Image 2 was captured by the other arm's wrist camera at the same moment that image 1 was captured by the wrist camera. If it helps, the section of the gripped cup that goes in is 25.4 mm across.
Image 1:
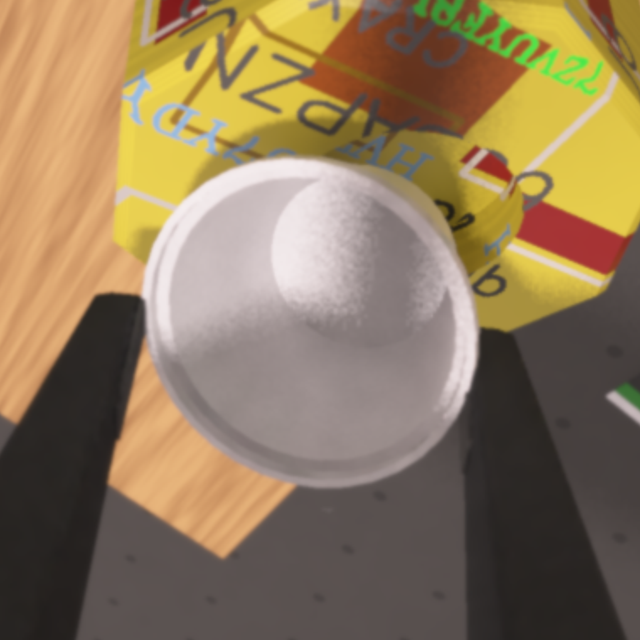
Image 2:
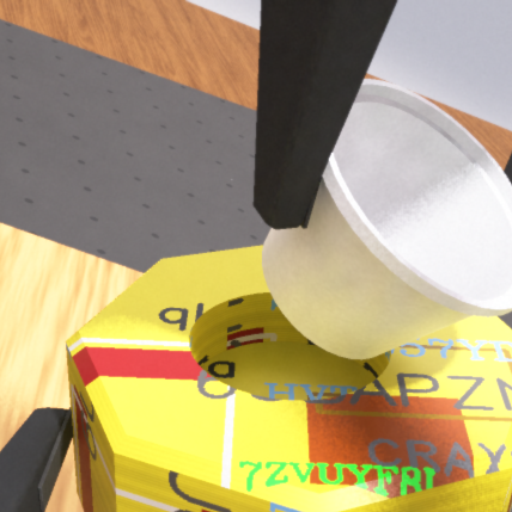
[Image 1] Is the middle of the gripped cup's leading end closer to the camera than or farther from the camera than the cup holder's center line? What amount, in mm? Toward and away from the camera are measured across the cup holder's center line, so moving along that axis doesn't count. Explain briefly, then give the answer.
Image 1: leading end at [360, 259], cup holder at [403, 215]
Image 2: leading end at [330, 288], cup holder at [290, 341]
Let g be the gap along the axis, d the offset away from image 1's camera, and s the offset to the right in image 1
s ≈ -5.9 mm
In image 1 it looks 5.4 mm out along the axis: 0.75 g + 0.66 d + 0.01 s = 5.4
In image 2 it looks 5.6 mm across the axis (right is positive): -0.61 d - 0.79 s = 5.6
Solving: g = 8.6 mm, d = -1.5 mm
Answer: 1.5 mm closer
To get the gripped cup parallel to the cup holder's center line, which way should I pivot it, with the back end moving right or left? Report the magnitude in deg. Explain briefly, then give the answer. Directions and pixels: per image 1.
Leading end at [360, 259]
20 mm back along its center line: [315, 312]
If it were straight, that would be at [363, 389]
The difference has a component of 43.3 px left
At about 8.52 px/mm, that's 43.3 / 8.52 = 5.1 mm
Its back end leans asin(5.1 / 20) = 15° that way, so its leading end points right
Answer: 15° right
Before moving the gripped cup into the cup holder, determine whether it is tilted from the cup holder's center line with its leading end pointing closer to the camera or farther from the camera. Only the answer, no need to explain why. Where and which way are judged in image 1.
farther
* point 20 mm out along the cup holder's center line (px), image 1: [410, 336]
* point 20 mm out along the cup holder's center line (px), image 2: [298, 226]
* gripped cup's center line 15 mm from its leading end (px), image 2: [391, 232]
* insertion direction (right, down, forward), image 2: [-0.07, 0.84, 0.54]
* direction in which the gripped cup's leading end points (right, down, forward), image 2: [-0.57, 0.50, 0.65]
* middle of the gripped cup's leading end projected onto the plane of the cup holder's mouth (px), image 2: [326, 335]
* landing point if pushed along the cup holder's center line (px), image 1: [359, 209]
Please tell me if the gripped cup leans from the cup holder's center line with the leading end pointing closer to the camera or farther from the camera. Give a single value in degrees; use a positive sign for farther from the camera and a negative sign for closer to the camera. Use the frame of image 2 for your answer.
17
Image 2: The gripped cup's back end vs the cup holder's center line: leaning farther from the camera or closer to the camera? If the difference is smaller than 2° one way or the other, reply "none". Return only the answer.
closer
